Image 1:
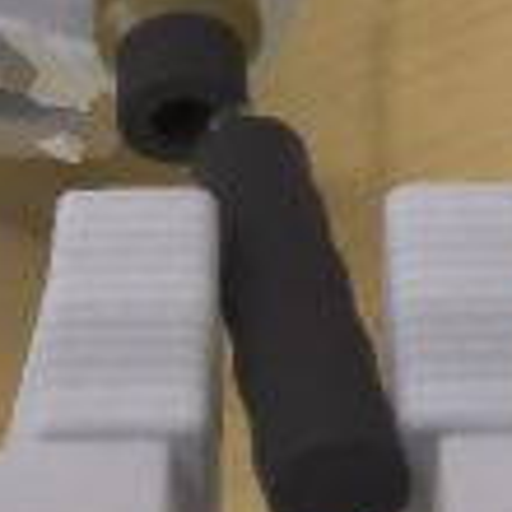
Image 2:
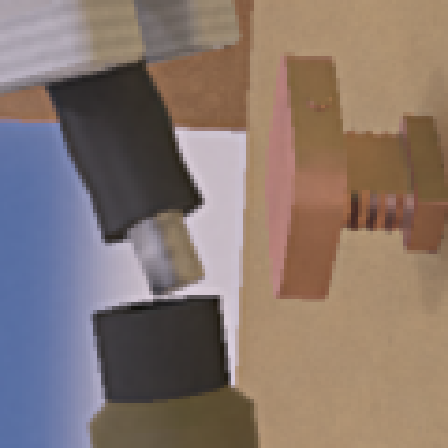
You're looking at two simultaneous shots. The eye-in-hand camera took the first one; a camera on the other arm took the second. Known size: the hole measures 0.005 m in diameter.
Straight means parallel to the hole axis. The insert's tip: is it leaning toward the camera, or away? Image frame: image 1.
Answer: away
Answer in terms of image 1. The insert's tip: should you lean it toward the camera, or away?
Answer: toward
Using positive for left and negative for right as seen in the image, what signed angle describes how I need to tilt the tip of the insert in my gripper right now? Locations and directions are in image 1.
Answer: -5°
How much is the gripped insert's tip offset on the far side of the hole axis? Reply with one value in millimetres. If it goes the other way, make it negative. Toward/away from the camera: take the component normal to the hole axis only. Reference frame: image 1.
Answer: 0.4
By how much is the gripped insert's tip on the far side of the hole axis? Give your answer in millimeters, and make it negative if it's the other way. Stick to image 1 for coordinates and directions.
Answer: 0.4
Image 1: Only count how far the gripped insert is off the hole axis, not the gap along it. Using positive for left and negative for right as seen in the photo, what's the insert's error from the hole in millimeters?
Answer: -3.9 mm
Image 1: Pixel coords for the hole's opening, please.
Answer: (184, 121)
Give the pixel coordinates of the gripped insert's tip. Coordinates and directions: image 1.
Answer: (239, 129)
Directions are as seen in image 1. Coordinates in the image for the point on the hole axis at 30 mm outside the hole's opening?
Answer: (209, 491)
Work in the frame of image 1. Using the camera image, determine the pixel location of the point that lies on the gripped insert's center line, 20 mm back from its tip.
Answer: (284, 292)
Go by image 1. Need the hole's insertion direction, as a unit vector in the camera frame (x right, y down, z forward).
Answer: [-0.09, -0.77, 0.63]
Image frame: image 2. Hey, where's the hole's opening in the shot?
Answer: (156, 305)
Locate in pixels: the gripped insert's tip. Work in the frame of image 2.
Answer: (180, 287)
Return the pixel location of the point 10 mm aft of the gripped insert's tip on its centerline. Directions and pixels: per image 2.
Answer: (131, 165)
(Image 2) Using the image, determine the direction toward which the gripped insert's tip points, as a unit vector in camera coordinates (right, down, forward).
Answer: [0.37, 0.93, 0.00]
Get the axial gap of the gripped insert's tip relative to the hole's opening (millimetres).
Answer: 0.8
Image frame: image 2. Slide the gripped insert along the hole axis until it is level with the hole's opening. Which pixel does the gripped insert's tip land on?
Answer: (181, 297)
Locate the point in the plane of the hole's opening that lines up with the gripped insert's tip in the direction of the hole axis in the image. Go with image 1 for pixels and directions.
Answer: (238, 121)
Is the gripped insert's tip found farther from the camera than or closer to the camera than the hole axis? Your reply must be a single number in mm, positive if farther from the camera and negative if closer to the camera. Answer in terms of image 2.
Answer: 3.4
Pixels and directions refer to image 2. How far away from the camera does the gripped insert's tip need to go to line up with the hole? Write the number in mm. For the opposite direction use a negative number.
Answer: -3.4
